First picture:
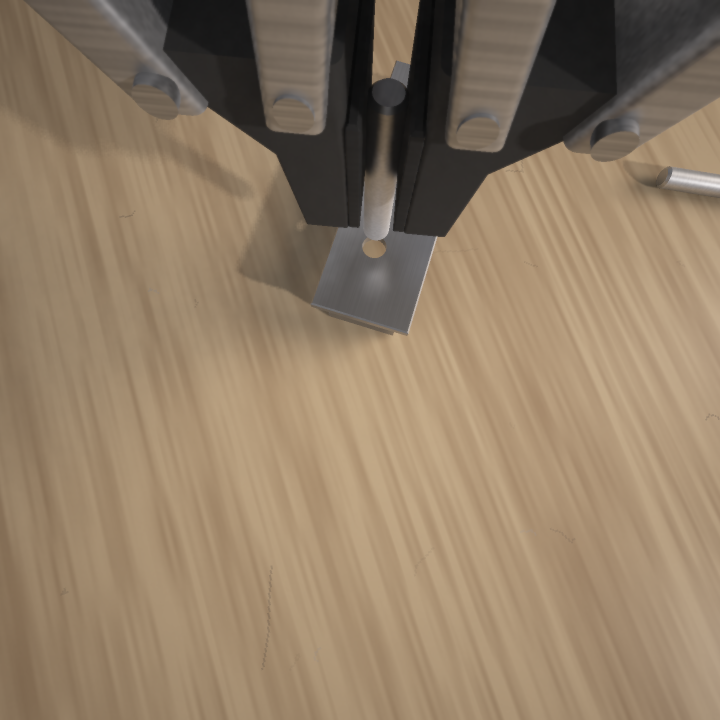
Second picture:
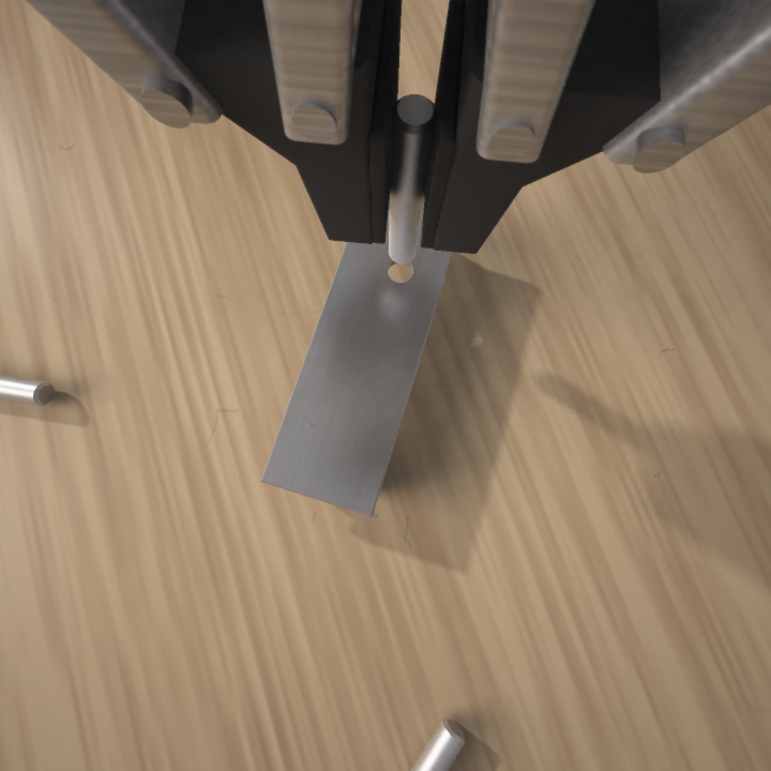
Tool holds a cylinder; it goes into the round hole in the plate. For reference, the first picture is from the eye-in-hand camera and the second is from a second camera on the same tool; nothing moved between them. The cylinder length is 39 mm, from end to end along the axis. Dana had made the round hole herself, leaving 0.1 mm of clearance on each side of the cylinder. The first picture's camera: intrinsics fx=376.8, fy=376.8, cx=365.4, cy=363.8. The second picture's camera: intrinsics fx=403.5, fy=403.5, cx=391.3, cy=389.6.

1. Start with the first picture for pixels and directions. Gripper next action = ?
It's lined up and straight, so push it straight in.
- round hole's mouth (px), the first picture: [374, 246]
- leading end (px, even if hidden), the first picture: [375, 229]
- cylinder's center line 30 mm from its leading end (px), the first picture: [384, 136]
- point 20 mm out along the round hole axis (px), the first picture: [378, 202]
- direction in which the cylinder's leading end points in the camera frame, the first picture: [-0.02, 0.17, 0.99]
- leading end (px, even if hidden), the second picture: [402, 252]
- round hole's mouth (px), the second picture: [400, 270]
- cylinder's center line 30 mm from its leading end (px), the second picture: [411, 156]
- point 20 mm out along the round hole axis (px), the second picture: [404, 225]
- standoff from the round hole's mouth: 9 mm
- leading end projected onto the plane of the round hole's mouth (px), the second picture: [400, 270]
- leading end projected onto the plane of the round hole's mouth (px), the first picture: [374, 246]
